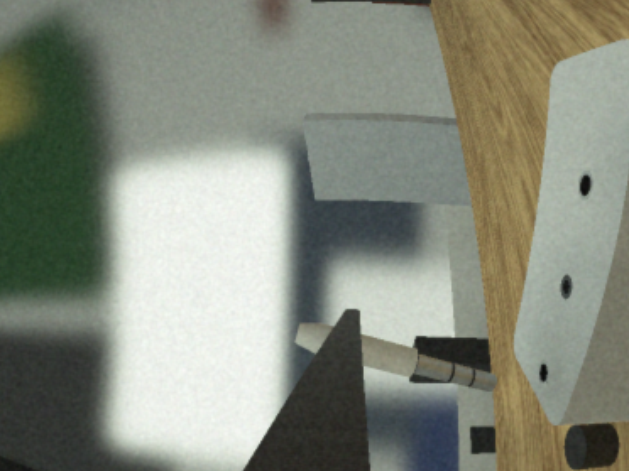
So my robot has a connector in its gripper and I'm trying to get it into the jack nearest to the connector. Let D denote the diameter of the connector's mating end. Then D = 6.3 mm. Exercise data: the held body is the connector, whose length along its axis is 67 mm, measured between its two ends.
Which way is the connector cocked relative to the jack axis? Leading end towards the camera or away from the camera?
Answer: away
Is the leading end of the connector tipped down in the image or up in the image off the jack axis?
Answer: down
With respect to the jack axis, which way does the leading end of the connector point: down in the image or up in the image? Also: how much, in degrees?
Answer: 12° down
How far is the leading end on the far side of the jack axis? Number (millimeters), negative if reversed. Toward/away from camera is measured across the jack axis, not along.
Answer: 1
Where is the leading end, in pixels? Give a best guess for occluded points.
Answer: (493, 383)
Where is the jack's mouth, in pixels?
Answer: (543, 372)
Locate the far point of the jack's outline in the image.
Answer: (539, 372)
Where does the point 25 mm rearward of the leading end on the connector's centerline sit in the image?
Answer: (426, 366)
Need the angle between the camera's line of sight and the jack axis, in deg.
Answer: 65
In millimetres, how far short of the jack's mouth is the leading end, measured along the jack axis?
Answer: 19 mm
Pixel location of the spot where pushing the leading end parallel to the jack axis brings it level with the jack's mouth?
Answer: (542, 383)
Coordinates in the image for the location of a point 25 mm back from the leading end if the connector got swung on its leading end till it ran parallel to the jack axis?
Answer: (421, 382)
